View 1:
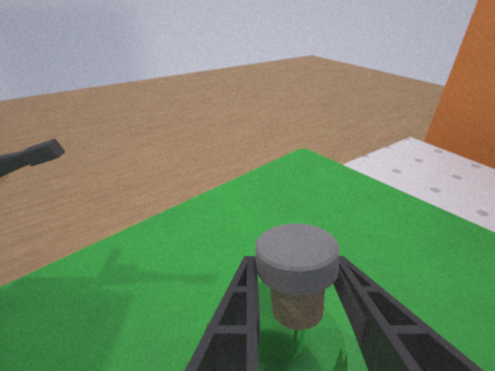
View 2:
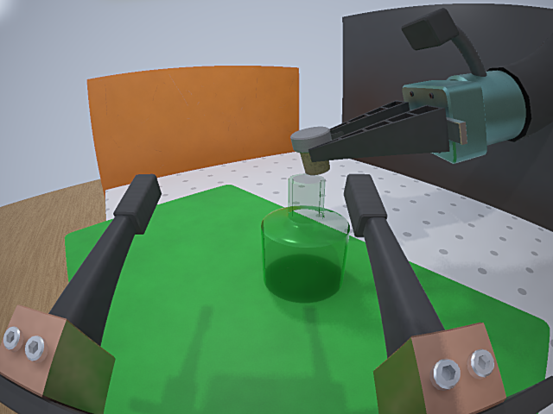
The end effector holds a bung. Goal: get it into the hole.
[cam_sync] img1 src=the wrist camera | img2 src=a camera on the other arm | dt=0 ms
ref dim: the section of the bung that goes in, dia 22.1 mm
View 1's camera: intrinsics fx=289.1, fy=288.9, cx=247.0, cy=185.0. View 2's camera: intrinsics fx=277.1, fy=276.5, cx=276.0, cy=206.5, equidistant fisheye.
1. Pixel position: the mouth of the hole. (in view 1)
x=278, y=296
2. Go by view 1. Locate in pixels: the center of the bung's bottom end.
x=297, y=309
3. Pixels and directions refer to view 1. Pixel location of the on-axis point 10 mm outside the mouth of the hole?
x=279, y=282
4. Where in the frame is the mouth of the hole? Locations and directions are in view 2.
x=306, y=178
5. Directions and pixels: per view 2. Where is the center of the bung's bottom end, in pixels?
x=317, y=169
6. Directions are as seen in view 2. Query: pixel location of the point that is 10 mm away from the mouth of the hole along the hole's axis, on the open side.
x=307, y=166
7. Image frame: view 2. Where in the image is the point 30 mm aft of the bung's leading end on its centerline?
x=310, y=134
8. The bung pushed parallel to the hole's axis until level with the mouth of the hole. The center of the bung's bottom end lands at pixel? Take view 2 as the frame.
x=317, y=176
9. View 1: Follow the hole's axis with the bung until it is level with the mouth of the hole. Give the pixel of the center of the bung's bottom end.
x=296, y=316
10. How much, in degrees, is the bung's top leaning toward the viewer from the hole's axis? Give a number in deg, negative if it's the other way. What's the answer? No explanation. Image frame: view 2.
6
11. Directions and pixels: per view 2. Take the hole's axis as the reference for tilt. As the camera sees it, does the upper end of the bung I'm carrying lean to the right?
No
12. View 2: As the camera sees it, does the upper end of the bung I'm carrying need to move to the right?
Yes
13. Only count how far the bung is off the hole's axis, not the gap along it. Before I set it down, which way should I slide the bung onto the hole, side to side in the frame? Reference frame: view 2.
Left
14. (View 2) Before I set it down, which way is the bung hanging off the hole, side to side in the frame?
Right
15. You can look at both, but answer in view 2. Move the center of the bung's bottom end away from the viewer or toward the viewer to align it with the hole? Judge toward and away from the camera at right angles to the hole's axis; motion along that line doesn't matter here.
Toward
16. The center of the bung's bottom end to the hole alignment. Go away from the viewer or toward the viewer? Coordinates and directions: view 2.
Toward
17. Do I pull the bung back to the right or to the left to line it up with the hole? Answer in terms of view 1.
left
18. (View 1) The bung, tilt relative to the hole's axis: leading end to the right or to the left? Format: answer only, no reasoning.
Right
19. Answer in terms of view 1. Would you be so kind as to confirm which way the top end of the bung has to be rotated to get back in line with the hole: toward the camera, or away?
Toward
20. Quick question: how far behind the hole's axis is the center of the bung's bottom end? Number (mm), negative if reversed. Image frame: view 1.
-8
